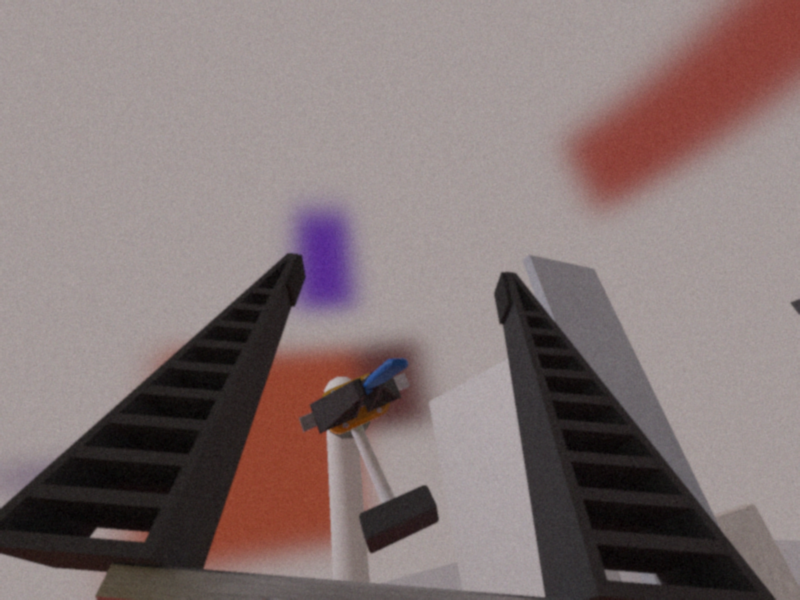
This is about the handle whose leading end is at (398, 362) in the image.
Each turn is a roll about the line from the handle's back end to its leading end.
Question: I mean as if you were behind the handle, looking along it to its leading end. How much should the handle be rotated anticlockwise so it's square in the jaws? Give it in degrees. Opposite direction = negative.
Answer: -18
